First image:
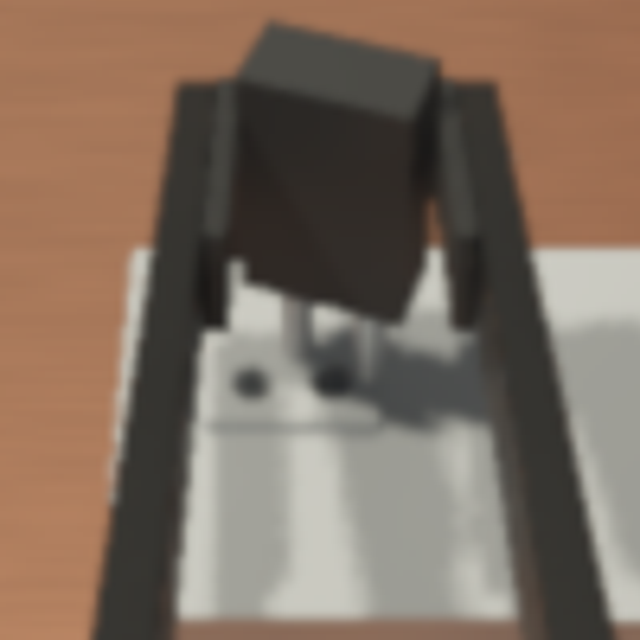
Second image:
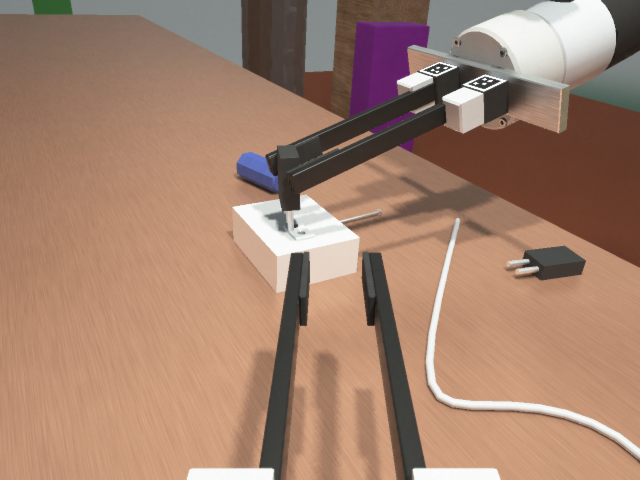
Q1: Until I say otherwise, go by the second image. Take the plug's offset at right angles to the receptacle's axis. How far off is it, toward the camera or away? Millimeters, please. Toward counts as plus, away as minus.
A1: -2.7 mm
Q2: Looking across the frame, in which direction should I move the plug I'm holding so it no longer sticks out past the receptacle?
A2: To the right.
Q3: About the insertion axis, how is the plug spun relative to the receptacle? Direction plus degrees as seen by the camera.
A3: CW 20°
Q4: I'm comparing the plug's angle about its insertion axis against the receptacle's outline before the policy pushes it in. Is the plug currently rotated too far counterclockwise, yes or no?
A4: No.
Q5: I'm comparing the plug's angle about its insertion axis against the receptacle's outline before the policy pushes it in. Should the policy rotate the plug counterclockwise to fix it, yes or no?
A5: Yes.
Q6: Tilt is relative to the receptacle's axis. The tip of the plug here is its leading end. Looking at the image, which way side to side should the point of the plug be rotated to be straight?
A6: Left
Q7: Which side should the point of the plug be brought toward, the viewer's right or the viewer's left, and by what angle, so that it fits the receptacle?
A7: The viewer's left, 3°
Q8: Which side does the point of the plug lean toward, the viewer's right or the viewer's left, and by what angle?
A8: The viewer's right, 3°
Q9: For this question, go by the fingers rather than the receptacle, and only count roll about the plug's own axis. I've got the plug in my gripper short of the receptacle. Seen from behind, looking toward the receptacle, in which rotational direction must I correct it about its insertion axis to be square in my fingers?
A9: Counter-clockwise
